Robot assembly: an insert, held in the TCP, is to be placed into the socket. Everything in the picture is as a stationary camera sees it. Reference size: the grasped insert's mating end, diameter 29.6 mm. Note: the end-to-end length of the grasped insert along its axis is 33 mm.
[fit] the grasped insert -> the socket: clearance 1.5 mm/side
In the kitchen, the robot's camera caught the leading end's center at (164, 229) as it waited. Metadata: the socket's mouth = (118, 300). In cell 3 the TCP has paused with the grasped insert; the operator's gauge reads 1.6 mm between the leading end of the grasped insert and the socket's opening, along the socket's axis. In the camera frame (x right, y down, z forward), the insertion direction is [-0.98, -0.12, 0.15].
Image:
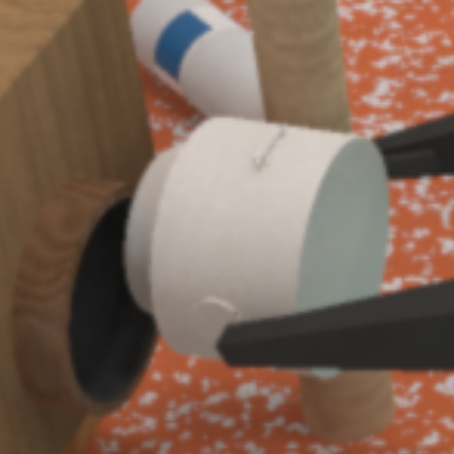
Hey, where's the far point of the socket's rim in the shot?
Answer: (158, 304)
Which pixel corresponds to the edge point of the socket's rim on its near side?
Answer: (73, 296)
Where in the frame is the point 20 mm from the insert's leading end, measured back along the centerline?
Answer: (273, 246)
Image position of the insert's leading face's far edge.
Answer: (197, 235)
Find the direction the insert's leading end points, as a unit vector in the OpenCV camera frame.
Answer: [-0.98, -0.14, 0.17]
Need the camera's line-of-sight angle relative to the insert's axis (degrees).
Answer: 65.5
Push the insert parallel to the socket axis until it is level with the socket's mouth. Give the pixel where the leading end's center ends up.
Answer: (155, 228)
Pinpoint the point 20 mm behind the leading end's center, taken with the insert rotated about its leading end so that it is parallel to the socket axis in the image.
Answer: (274, 243)
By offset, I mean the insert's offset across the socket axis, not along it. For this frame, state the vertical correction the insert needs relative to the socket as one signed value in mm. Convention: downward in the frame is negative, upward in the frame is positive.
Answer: -12.8 mm
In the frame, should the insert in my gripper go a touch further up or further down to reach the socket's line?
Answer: down
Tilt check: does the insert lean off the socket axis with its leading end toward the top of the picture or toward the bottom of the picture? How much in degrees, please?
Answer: 1.3° up
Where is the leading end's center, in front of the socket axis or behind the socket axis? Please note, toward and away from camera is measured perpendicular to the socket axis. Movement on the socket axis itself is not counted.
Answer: behind
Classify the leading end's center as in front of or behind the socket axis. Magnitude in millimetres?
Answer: 10.2 mm behind
